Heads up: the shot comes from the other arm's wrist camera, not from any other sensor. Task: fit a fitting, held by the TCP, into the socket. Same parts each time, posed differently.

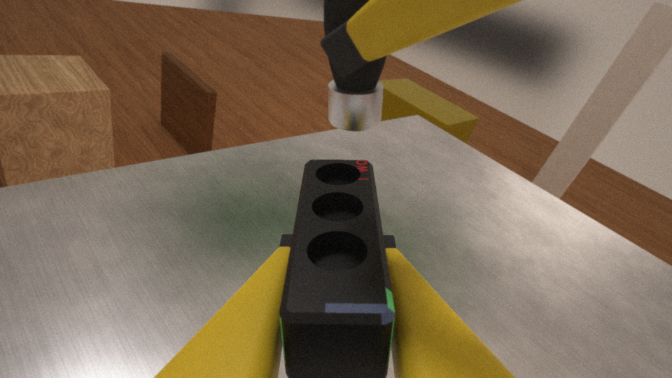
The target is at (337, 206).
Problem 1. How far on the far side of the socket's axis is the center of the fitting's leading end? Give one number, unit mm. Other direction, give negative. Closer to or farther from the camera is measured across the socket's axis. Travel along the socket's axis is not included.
-0.8
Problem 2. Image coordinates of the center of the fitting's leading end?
(354, 120)

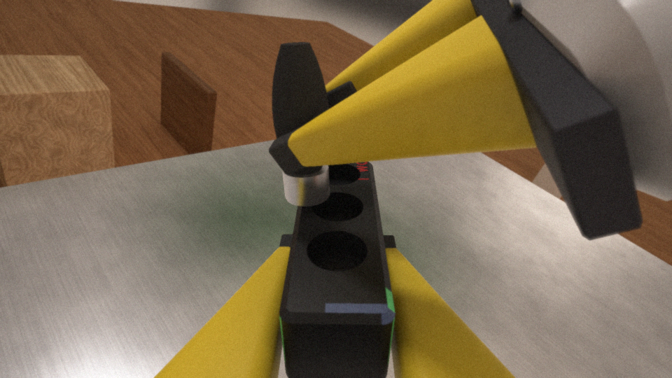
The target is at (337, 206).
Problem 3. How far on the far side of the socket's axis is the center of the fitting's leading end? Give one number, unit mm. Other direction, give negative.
3.5
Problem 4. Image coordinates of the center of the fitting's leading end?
(307, 196)

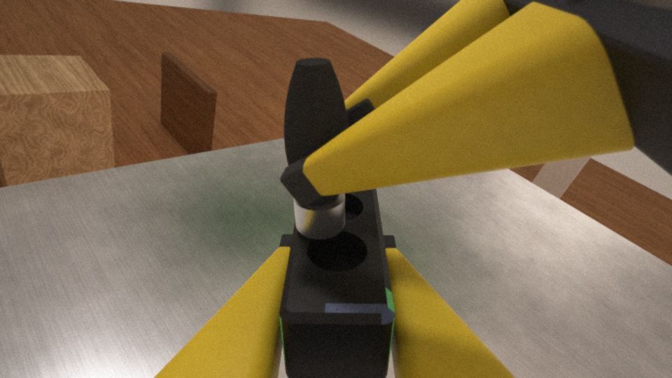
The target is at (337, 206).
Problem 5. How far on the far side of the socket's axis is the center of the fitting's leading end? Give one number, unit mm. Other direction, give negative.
-10.5
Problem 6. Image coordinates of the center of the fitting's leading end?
(320, 224)

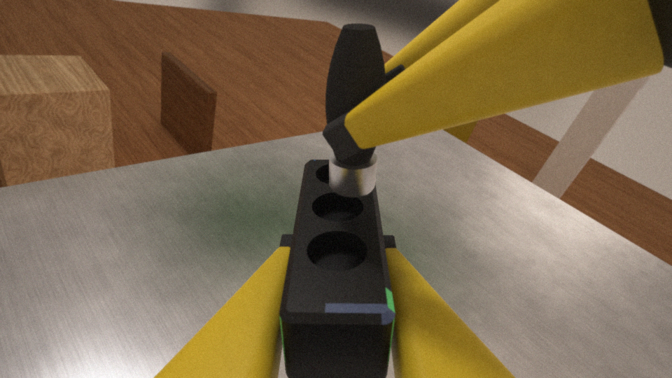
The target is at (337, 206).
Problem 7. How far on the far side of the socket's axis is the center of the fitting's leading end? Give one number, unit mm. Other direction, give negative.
1.9
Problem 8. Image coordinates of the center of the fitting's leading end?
(351, 184)

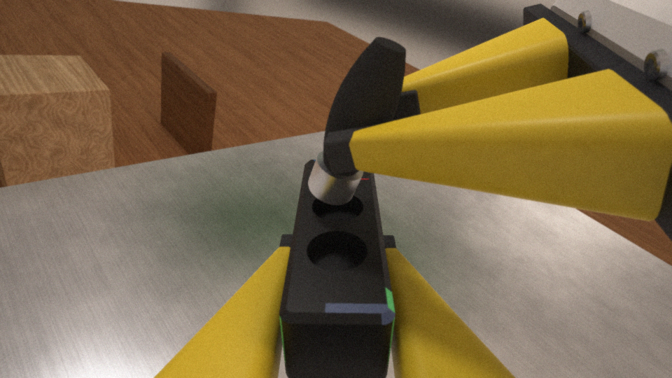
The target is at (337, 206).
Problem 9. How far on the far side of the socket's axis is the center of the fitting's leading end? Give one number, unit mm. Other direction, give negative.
-0.6
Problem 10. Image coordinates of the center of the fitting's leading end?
(330, 189)

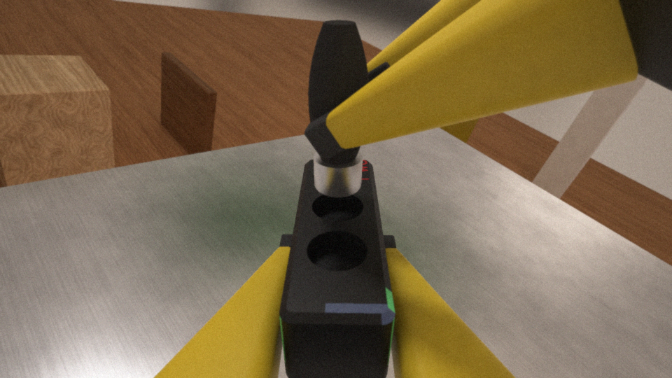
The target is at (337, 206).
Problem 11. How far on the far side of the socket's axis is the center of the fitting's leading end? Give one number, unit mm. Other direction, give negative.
0.0
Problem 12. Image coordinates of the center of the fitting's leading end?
(337, 185)

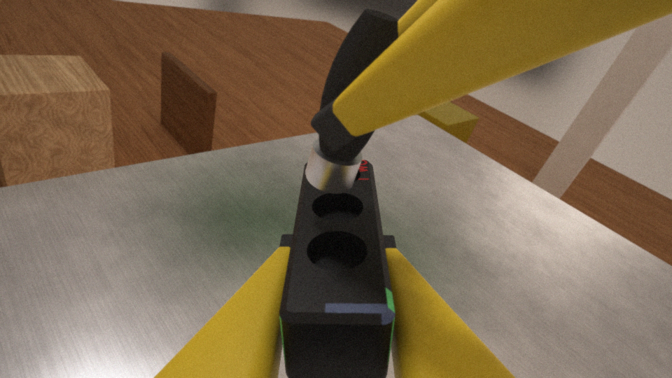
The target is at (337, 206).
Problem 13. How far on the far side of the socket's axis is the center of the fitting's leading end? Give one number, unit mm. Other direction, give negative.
-3.3
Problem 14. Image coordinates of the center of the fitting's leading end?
(328, 178)

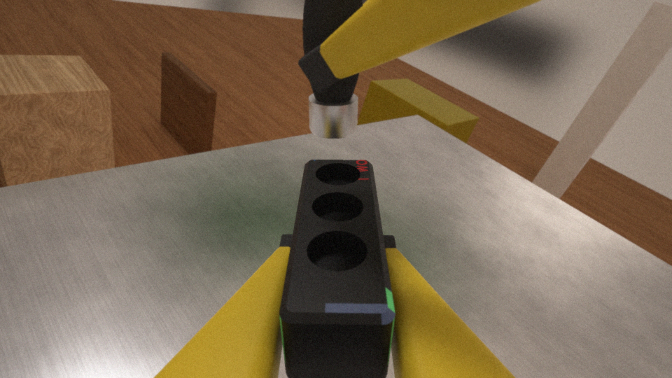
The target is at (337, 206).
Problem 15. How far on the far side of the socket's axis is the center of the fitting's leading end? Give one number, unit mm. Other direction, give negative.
7.8
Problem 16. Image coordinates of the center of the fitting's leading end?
(333, 129)
